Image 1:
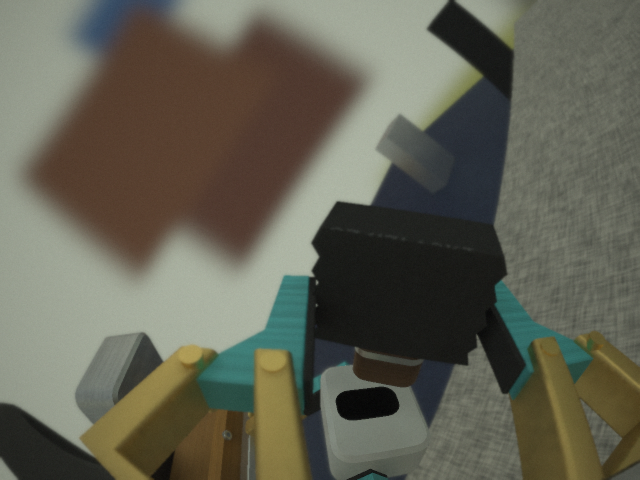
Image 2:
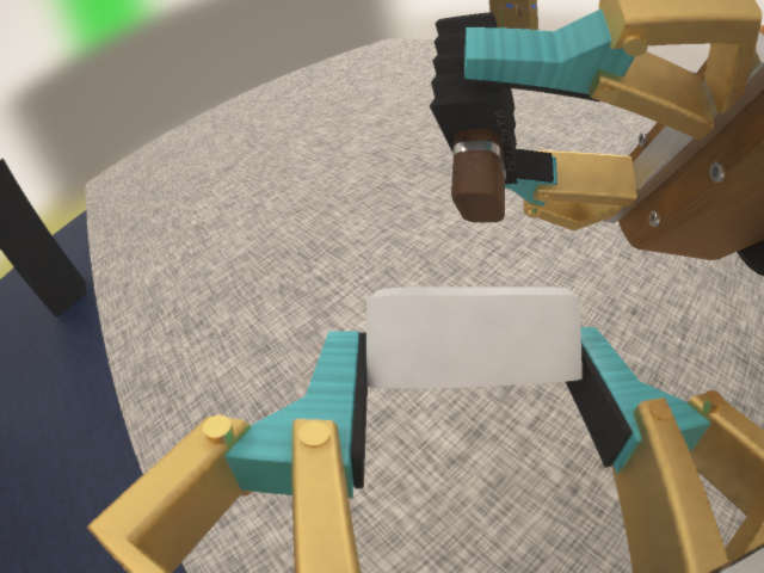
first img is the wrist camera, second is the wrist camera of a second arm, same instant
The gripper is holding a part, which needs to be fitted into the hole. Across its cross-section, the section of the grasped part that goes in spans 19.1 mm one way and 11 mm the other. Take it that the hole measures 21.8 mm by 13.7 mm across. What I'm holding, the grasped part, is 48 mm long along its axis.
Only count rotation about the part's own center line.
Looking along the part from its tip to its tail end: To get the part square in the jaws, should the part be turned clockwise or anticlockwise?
Clockwise
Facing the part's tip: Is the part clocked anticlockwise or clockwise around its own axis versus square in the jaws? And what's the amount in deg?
16° anticlockwise
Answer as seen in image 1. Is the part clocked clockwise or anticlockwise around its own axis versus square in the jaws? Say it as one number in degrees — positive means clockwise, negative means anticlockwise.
16
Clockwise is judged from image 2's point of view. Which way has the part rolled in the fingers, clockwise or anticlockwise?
Anticlockwise
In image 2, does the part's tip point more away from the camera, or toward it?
Toward
